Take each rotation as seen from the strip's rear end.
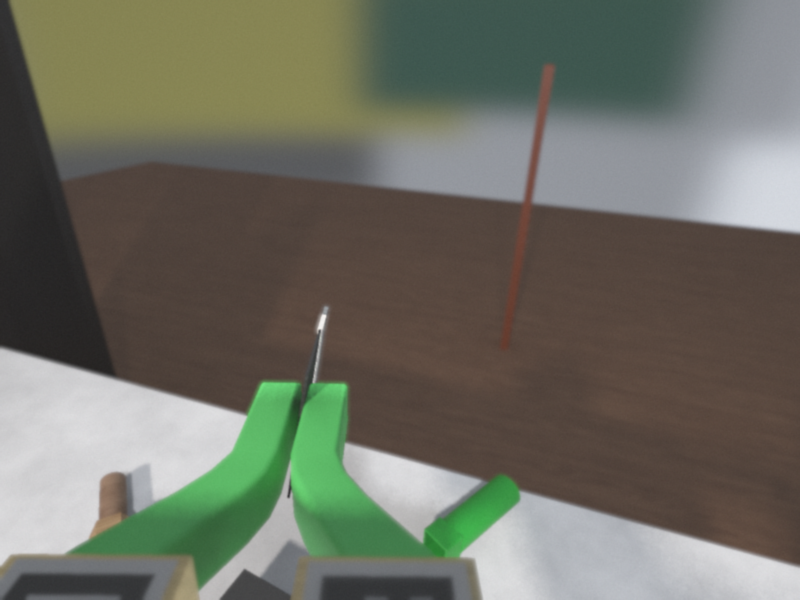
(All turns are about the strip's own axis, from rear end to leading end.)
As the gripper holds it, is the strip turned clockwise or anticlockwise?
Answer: clockwise
